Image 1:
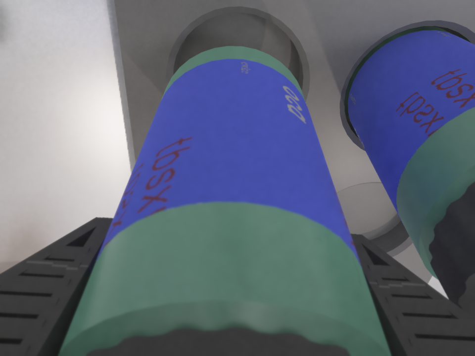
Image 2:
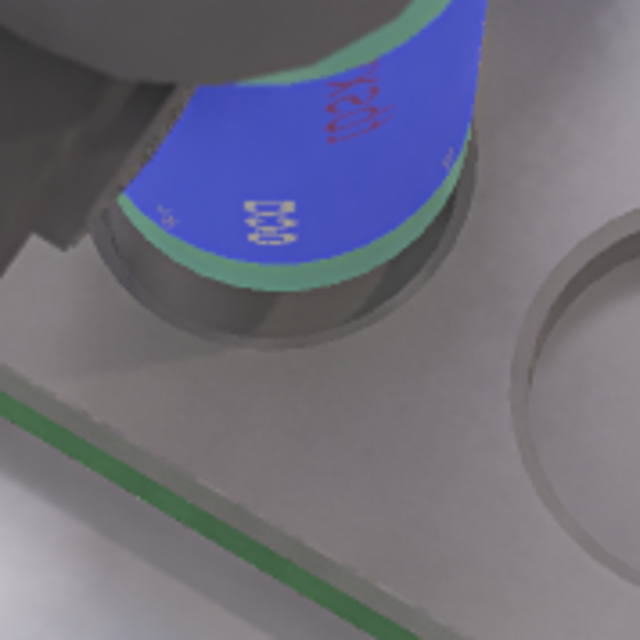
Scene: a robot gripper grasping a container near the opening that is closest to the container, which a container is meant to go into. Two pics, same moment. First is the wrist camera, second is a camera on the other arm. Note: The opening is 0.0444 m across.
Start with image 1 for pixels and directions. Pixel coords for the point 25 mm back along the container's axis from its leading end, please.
x=232, y=163

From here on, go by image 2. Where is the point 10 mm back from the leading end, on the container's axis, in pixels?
x=279, y=85

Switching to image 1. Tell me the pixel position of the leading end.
x=233, y=115

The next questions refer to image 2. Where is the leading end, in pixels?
x=281, y=118

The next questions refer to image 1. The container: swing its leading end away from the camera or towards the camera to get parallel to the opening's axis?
Away

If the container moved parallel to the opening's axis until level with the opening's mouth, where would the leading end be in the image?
x=236, y=93

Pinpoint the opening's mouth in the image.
x=237, y=85

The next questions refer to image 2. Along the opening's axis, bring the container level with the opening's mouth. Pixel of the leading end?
x=294, y=169

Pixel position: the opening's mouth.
x=274, y=156

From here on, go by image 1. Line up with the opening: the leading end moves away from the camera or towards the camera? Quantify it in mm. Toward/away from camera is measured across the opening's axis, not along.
Towards, 3.1 mm

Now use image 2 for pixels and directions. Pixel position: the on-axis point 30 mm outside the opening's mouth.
x=247, y=63

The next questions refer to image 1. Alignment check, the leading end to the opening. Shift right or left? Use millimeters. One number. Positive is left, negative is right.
-0.1

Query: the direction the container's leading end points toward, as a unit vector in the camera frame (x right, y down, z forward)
[0.00, -0.62, 0.79]
